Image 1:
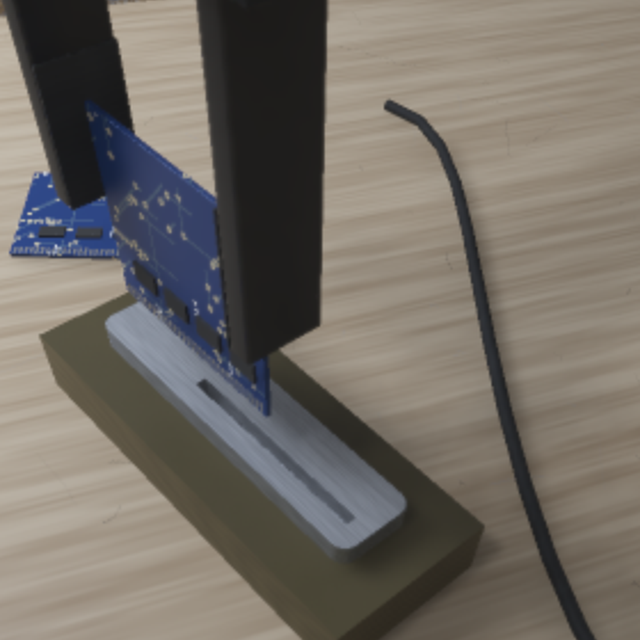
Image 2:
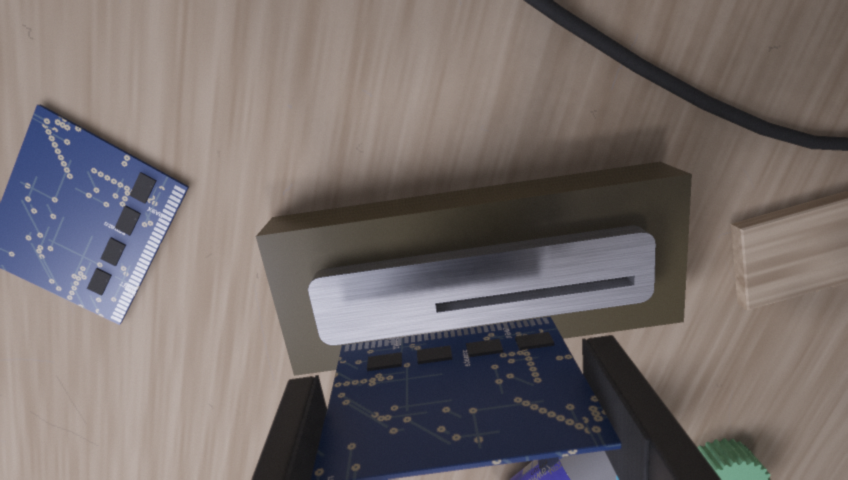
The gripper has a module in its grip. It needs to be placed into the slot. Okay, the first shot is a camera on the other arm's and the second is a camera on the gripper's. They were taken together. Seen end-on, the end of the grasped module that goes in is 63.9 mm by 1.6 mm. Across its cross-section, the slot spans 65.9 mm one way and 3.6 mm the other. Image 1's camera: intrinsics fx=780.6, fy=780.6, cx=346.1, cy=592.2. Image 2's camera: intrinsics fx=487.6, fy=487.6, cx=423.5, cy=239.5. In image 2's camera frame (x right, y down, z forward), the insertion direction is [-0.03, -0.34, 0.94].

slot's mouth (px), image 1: (271, 447)
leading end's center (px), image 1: (195, 350)
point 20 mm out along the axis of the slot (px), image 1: (269, 394)
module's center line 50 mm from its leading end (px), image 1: (168, 172)
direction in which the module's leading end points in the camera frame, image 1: [-0.05, 0.51, 0.86]
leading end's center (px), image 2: (446, 332)
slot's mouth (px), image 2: (534, 294)
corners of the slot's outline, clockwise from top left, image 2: (434, 303), (634, 275), (634, 285), (436, 312)
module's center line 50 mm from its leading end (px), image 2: (464, 458)
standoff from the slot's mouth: 14.0 mm
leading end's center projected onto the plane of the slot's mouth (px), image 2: (442, 310)
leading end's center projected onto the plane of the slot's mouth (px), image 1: (201, 387)

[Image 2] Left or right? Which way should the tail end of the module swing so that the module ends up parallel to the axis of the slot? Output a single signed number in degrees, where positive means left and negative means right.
0

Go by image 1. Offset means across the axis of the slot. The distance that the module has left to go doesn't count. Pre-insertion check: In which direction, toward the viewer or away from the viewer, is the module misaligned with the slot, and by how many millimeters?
Away from the viewer, 24.9 mm

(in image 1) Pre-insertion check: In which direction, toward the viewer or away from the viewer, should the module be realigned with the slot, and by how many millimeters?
Toward the viewer, 24.9 mm
